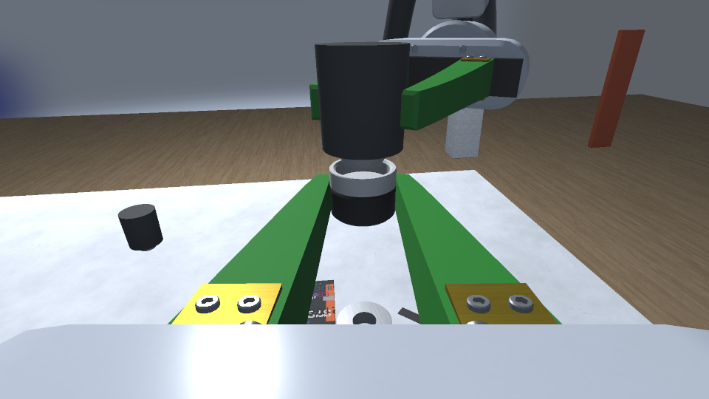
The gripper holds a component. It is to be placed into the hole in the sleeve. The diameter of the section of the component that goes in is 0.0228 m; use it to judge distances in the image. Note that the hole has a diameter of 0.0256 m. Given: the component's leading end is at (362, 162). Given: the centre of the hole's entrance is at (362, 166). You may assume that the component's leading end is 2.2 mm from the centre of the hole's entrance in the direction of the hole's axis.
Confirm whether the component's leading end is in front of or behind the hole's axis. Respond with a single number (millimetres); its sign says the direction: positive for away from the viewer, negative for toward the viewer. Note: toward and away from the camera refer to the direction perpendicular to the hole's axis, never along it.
0.0
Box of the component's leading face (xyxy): [343, 156, 381, 168]
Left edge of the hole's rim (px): (335, 166)
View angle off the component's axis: 70.4°
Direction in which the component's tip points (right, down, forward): [0.01, 0.90, 0.43]
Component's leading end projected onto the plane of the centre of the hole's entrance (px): (362, 166)
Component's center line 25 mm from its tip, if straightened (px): (362, 107)
